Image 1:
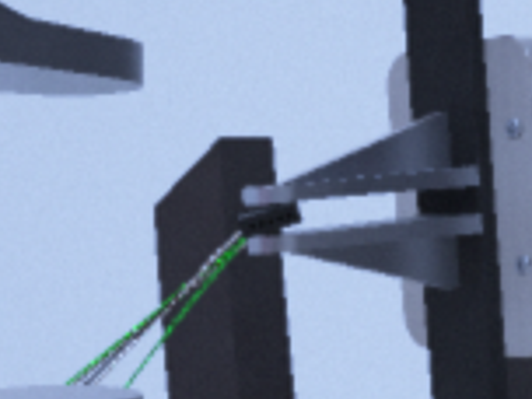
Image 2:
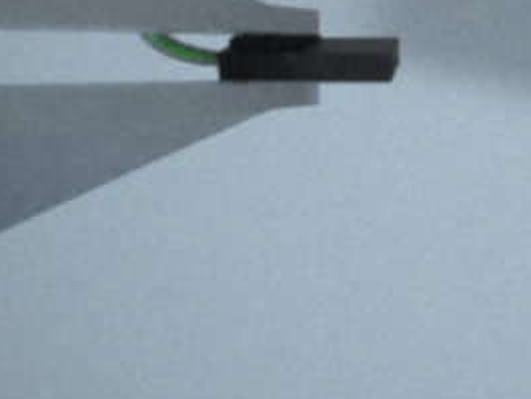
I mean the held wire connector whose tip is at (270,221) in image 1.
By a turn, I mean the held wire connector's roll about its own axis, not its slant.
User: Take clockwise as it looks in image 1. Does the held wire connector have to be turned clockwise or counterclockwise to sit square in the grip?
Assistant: clockwise

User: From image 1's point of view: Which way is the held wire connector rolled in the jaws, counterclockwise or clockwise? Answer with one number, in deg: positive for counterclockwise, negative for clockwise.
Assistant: 12

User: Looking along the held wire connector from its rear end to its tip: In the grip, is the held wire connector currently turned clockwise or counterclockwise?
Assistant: clockwise
